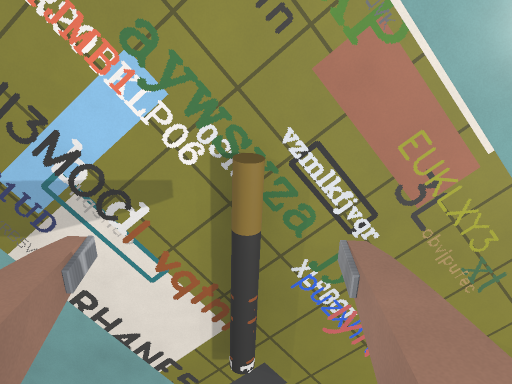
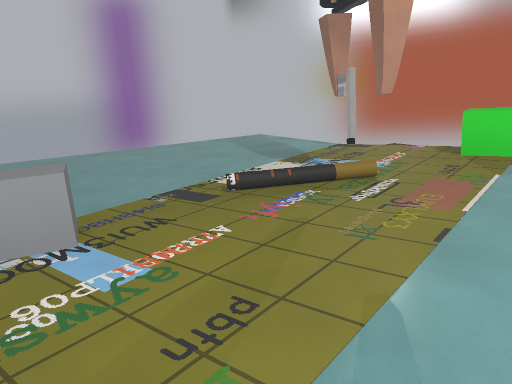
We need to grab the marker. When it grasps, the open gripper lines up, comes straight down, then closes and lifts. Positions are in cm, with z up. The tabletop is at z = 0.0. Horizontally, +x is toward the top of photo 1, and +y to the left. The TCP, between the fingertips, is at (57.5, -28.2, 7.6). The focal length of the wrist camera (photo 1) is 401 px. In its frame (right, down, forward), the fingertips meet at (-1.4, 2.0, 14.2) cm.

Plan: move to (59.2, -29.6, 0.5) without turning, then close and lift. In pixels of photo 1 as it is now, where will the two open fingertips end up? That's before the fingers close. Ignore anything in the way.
(171, 140) and (344, 143)

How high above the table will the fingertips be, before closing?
0.5 cm

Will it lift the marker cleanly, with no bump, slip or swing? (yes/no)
no

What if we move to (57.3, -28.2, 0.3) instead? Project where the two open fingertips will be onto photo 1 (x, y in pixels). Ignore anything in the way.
(148, 174) and (313, 176)

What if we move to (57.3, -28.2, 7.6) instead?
(97, 250) and (338, 254)
